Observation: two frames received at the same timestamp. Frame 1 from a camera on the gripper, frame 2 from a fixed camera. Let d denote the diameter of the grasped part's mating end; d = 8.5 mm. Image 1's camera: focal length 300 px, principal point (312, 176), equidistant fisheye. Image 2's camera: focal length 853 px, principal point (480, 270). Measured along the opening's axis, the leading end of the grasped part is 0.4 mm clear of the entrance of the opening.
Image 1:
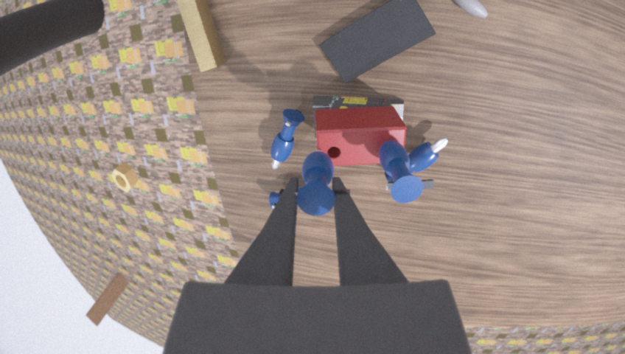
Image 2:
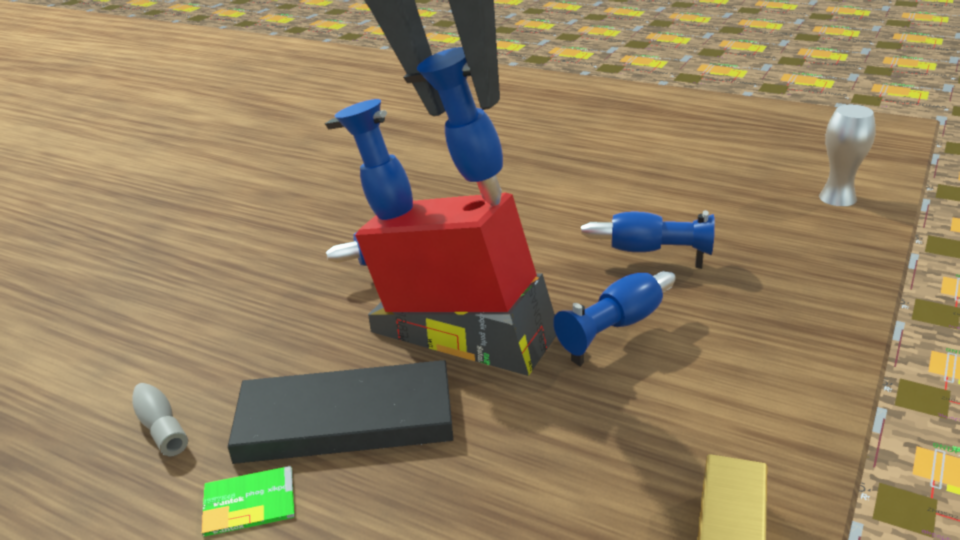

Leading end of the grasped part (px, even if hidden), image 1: (318, 153)
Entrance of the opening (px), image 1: (333, 152)
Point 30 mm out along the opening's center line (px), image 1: (336, 176)
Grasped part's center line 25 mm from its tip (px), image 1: (317, 168)
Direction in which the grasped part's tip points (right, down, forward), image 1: [0.04, -0.45, 0.89]
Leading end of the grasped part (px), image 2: (495, 203)
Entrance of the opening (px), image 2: (473, 205)
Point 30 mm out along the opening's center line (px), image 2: (452, 138)
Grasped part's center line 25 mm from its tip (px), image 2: (475, 150)
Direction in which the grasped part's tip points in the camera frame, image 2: [0.31, 0.80, 0.52]
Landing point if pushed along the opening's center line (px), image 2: (495, 204)
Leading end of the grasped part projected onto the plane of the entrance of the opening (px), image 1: (318, 153)

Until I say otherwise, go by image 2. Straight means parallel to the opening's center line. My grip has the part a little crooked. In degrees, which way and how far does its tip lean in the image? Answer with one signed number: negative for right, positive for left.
-3°

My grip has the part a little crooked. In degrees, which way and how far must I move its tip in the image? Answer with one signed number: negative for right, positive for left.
3°

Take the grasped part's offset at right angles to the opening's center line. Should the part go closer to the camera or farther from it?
Farther

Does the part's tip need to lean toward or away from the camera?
It needs to lean toward the camera.

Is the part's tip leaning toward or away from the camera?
It's leaning away from the camera.
